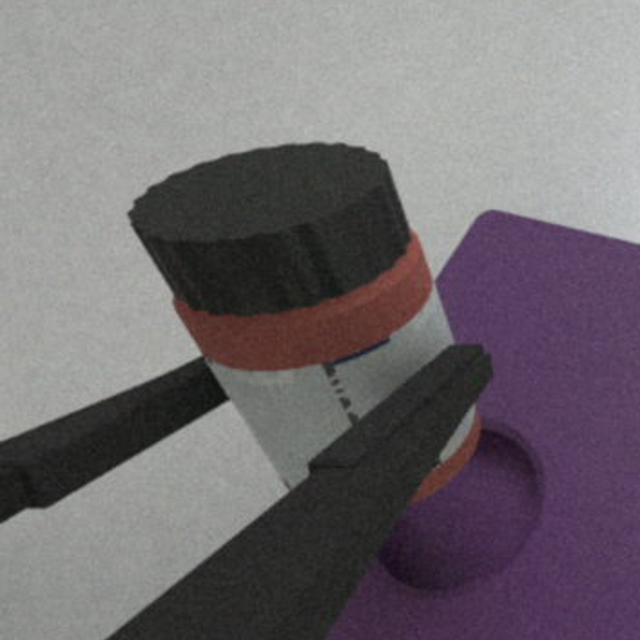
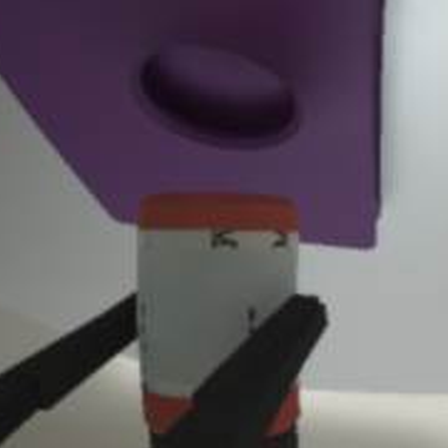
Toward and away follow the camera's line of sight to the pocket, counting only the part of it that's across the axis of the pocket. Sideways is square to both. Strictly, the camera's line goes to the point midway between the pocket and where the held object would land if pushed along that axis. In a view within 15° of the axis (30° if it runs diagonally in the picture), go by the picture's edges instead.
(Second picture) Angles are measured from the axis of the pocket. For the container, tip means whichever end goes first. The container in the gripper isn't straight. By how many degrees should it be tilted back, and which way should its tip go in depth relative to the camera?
18.3°, tip away from the camera

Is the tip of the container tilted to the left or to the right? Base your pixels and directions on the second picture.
The tip is tilted to the left.

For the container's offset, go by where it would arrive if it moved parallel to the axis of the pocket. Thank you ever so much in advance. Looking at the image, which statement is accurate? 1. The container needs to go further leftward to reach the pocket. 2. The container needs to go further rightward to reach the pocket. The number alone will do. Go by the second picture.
1
